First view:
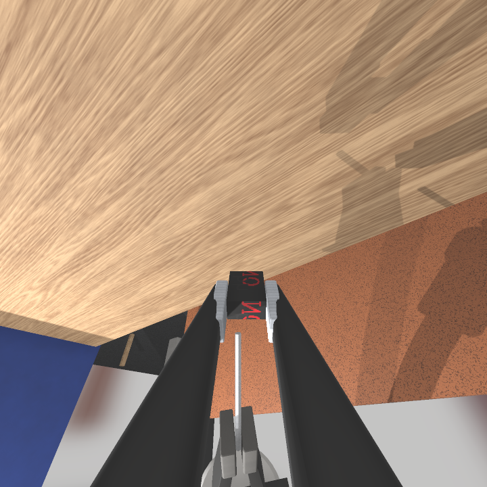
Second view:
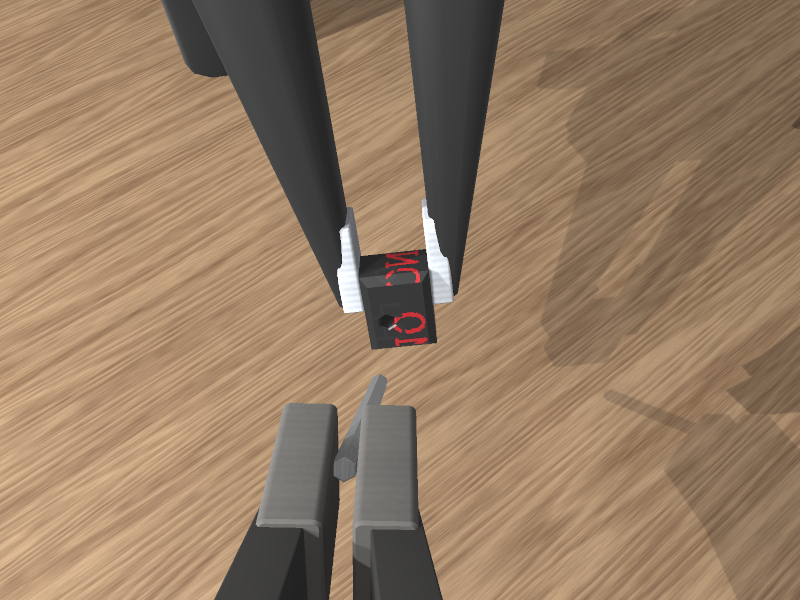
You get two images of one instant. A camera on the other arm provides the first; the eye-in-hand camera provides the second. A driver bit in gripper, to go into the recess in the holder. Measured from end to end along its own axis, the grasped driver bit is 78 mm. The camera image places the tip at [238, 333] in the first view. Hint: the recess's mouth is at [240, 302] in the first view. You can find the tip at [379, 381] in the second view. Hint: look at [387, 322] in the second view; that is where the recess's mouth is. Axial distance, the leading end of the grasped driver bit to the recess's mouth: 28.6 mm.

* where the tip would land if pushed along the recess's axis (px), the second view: [381, 323]
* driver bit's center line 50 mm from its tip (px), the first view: [238, 406]
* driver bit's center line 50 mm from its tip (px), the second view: [361, 427]
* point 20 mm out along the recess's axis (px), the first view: [240, 324]
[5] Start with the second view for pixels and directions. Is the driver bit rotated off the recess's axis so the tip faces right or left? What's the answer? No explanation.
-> right
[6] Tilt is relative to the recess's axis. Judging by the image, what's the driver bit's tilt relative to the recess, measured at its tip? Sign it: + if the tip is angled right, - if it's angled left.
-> 4°
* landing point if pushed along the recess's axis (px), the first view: [237, 302]
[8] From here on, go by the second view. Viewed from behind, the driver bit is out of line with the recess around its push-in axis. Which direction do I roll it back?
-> Counterclockwise
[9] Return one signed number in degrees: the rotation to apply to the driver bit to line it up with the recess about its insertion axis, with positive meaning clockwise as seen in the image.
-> -8
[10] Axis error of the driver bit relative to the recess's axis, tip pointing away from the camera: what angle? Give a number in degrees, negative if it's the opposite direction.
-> +29
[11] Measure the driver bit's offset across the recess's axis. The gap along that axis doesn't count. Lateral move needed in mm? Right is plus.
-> 1.9 mm
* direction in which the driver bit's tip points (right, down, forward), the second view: [0.05, -0.09, 0.99]
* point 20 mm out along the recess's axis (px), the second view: [386, 361]
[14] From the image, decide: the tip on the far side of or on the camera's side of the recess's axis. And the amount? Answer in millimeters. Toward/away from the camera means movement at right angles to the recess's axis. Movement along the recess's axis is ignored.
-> far side, 0.7 mm
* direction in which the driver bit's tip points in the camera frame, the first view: [0.00, -1.00, 0.05]
